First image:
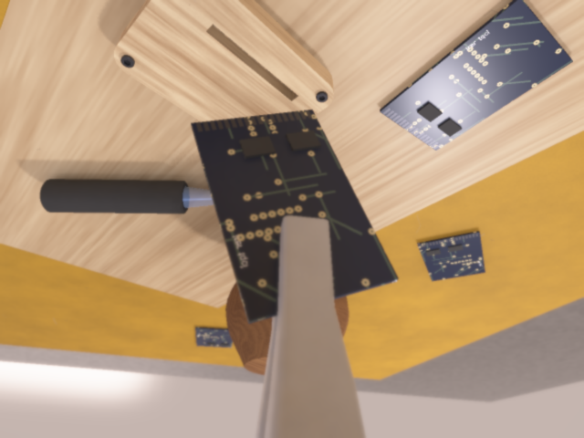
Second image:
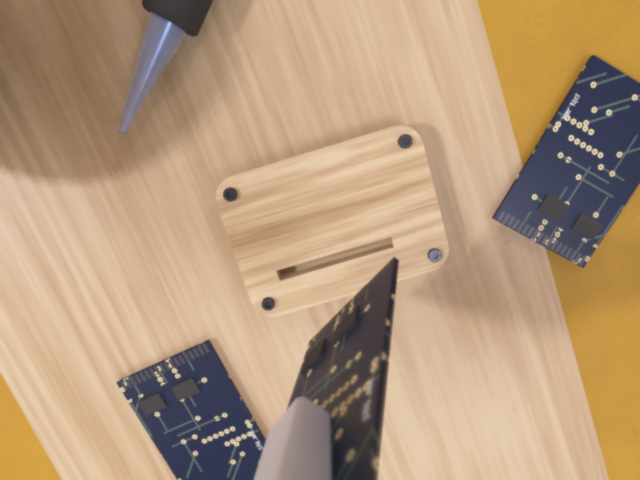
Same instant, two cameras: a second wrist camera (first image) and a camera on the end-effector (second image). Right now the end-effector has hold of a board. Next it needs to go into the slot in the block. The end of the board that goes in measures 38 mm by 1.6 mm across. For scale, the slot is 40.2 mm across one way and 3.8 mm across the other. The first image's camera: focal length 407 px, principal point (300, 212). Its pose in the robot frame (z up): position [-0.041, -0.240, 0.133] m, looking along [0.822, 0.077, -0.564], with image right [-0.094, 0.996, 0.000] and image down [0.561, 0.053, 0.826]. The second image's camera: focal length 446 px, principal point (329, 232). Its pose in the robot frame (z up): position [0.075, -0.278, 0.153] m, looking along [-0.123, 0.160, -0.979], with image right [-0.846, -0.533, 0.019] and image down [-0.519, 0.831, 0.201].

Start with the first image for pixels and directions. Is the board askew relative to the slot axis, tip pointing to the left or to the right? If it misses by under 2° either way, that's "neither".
Left
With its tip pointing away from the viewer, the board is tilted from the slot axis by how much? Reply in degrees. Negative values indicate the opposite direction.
0
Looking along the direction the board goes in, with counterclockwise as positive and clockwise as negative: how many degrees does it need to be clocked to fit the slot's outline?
-36°
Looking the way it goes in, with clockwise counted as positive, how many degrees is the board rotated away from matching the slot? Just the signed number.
-36
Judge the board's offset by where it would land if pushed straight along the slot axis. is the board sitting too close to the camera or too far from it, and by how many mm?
too close to the camera, 5 mm
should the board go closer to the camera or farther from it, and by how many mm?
farther from the camera, 5 mm
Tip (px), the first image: (254, 117)
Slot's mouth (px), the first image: (255, 66)
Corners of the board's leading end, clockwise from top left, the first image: (190, 122), (312, 108), (311, 112), (191, 126)
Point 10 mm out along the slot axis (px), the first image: (253, 84)
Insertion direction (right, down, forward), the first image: [0.00, -0.83, 0.56]
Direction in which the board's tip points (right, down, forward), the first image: [-0.34, -0.81, 0.48]
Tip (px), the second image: (351, 303)
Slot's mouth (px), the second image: (334, 259)
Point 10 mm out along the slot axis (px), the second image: (335, 267)
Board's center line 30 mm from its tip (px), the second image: (330, 387)
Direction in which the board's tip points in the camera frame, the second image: [0.19, -0.46, 0.87]
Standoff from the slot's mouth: 31 mm
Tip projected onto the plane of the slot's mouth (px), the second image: (344, 270)
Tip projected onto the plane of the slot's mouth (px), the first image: (260, 54)
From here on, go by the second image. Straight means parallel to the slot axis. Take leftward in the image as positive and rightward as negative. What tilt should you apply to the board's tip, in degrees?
14°
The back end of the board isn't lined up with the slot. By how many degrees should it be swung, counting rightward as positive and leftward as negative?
+14°
